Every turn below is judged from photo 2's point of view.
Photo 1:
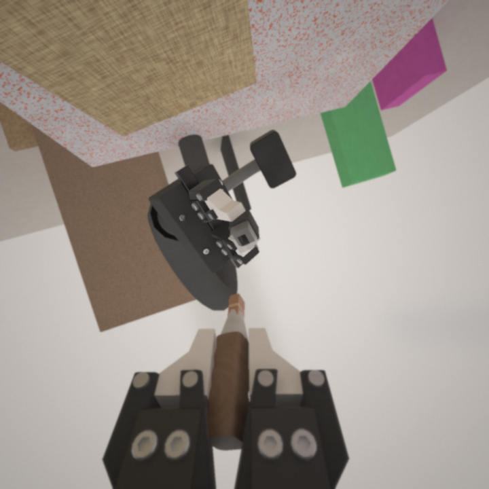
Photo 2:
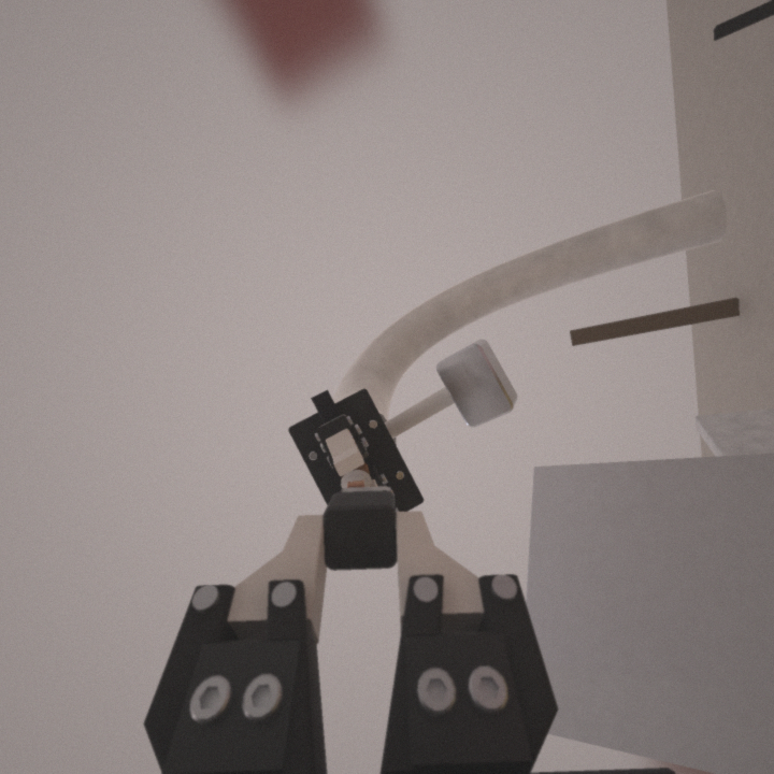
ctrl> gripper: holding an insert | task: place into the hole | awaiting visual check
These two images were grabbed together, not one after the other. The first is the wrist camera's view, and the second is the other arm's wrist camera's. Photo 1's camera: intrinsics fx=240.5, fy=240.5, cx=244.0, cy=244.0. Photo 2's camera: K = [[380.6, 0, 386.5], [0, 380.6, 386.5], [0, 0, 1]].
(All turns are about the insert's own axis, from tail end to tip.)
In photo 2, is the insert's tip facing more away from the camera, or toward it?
toward

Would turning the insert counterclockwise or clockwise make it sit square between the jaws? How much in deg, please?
counterclockwise, 21.6°

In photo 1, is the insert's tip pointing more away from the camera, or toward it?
away
